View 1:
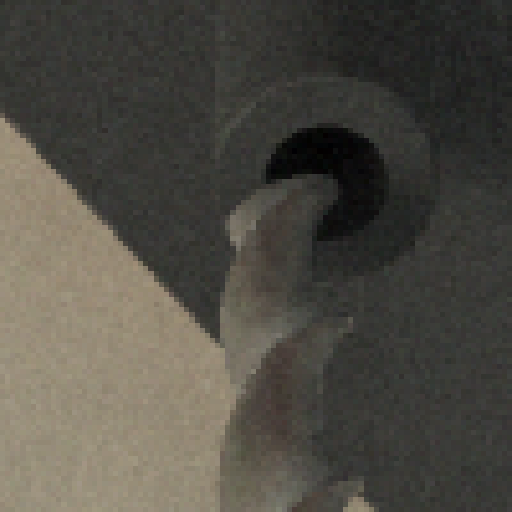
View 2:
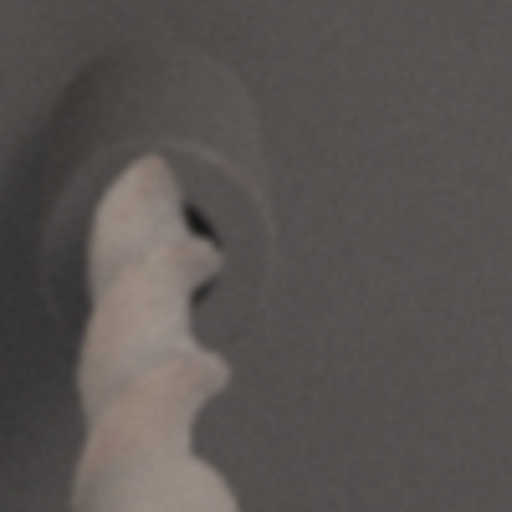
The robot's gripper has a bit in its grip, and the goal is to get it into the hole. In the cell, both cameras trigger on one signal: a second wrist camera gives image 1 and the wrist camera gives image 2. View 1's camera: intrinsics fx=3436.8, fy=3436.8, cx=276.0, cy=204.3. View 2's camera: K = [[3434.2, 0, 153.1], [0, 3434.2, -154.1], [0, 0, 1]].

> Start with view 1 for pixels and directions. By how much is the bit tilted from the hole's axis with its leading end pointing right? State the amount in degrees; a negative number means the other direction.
0

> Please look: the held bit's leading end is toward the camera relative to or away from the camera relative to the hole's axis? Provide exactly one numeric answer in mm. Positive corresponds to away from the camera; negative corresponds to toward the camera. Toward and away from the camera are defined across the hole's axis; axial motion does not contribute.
+1.2

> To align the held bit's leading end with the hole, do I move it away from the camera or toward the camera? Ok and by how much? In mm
1.2 mm toward

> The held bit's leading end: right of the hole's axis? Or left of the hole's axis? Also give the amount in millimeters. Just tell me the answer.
3.0 mm left
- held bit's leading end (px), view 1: (283, 206)
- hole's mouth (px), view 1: (326, 183)
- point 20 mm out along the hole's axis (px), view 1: (330, 306)
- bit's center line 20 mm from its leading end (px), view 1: (286, 331)
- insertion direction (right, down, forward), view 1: [0.00, -0.41, 0.91]
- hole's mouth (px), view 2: (155, 257)
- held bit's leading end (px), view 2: (154, 216)
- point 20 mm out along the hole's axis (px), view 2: (155, 351)
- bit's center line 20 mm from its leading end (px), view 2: (154, 310)
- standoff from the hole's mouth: 1.3 mm
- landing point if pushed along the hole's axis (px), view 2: (154, 210)
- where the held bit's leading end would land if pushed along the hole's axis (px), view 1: (283, 199)
